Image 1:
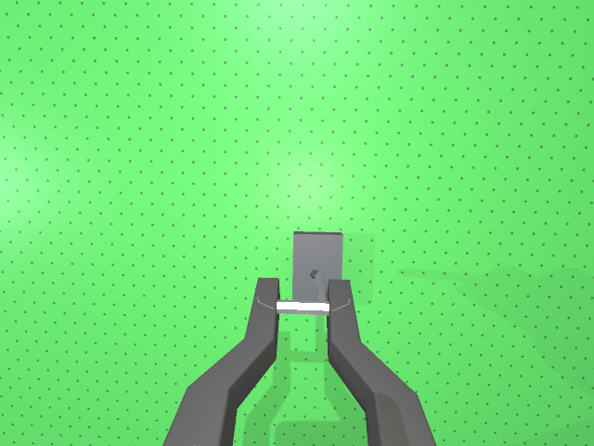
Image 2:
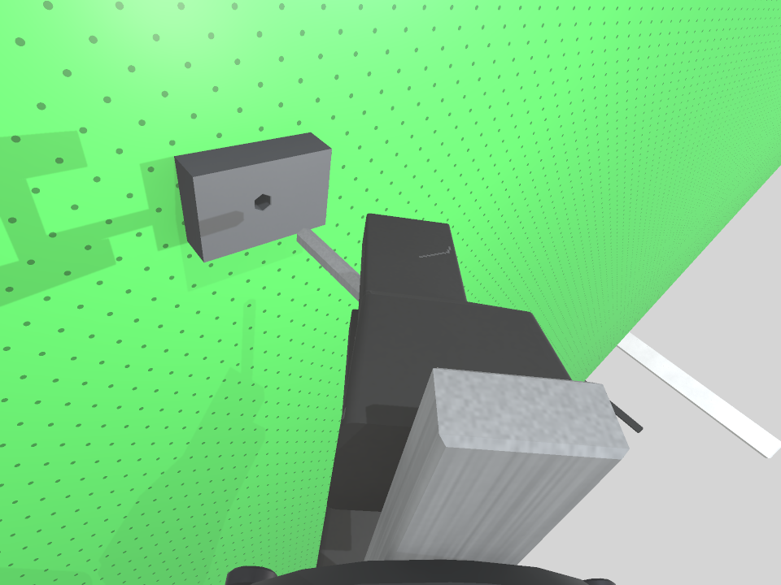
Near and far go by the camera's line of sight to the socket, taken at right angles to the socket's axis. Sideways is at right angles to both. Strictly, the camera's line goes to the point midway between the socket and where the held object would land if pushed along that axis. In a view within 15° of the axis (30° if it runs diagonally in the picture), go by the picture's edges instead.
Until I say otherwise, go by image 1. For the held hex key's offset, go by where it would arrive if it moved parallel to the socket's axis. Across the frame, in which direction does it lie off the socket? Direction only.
right
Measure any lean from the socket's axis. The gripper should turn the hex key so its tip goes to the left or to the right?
So the tip goes to the left.
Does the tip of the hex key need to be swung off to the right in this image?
No.
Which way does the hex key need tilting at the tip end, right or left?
Left
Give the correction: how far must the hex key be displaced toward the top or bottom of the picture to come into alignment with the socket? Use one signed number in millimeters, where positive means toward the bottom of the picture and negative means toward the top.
+4 mm
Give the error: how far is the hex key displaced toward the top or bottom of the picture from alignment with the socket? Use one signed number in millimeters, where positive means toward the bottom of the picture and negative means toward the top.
-4 mm
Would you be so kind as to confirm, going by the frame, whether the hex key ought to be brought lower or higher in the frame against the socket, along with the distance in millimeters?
Lower, 4 mm
